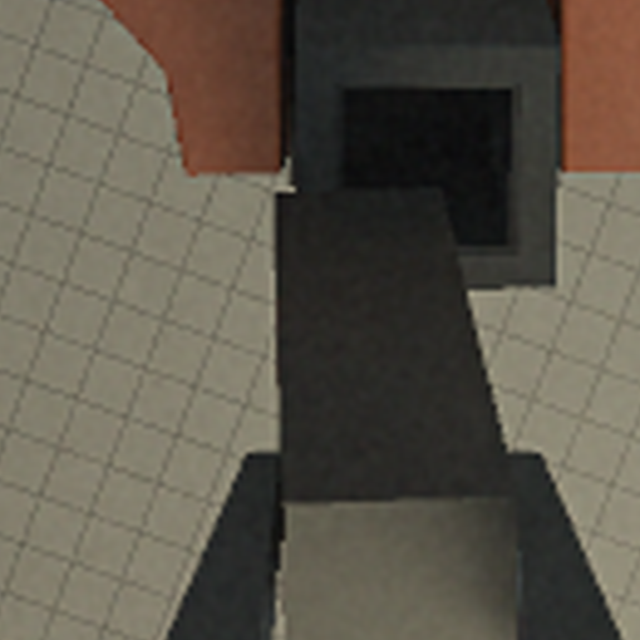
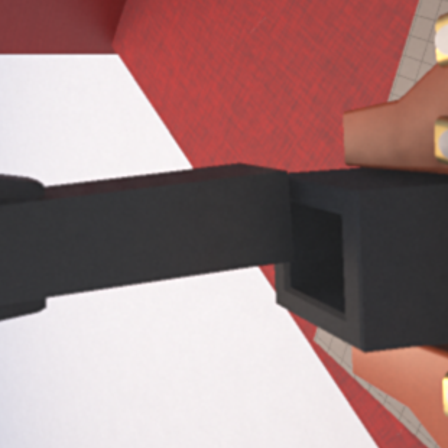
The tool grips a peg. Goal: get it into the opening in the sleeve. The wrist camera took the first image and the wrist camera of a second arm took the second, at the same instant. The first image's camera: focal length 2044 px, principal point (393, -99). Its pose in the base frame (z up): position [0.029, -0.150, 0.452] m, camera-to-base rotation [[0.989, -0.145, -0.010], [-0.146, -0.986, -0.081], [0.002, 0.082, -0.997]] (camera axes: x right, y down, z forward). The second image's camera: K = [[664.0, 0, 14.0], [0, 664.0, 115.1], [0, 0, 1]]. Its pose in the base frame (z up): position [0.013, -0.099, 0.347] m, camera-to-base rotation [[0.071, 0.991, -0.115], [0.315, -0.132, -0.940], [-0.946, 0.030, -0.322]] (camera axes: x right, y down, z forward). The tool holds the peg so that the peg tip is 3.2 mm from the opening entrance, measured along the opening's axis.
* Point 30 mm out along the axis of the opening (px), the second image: (138, 269)

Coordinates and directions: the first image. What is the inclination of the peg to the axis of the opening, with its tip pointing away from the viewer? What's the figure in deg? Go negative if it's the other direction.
1

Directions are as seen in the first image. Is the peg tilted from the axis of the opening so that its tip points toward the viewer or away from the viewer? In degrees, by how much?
Away, 1°
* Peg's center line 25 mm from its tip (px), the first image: (374, 393)
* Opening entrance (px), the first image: (427, 171)
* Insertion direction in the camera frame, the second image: [0.99, -0.05, 0.15]
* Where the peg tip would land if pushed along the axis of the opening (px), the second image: (282, 207)
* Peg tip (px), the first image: (357, 268)
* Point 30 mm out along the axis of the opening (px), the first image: (443, 317)
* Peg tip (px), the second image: (265, 209)

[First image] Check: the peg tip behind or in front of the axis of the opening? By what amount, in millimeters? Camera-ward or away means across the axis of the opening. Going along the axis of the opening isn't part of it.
Behind, 7.8 mm
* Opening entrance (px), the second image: (310, 254)
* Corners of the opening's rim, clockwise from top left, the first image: (342, 92), (512, 90), (510, 248), (343, 250)
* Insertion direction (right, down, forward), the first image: [-0.03, -0.26, 0.97]

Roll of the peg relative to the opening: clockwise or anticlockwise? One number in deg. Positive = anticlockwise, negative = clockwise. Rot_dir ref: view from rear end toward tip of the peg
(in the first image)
0
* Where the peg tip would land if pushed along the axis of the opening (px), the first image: (357, 253)

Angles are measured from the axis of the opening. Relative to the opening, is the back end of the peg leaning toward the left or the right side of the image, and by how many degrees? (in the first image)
Toward the right side, 3 degrees

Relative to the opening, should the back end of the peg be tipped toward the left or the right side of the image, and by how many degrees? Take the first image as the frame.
Toward the left side, 3 degrees
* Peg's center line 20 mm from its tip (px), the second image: (160, 223)

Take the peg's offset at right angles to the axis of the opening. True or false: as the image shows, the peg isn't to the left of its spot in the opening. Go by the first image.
False

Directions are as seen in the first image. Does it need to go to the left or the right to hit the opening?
right
